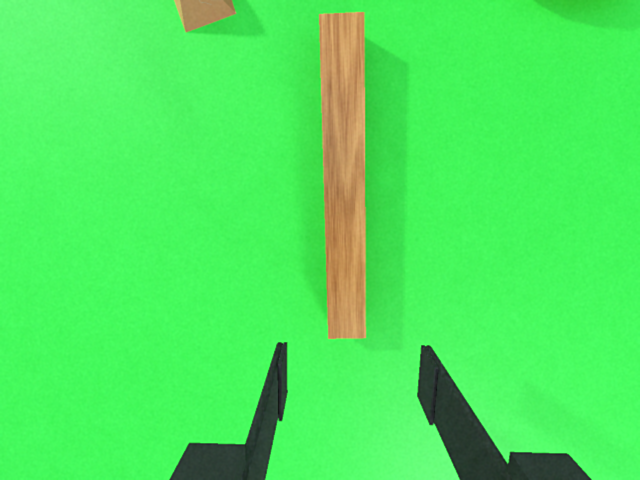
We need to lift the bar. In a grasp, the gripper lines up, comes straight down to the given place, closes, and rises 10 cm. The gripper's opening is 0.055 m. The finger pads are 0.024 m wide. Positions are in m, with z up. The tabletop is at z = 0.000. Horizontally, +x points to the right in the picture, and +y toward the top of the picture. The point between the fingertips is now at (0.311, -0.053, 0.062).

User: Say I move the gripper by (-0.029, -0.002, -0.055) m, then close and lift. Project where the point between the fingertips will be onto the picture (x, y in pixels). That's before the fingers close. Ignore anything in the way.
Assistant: (296, 316)

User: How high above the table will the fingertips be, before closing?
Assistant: 0.007 m

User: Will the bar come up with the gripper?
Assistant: No.

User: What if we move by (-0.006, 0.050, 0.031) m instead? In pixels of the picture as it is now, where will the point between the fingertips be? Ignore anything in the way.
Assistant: (344, 277)

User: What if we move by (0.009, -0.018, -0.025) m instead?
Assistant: (366, 372)
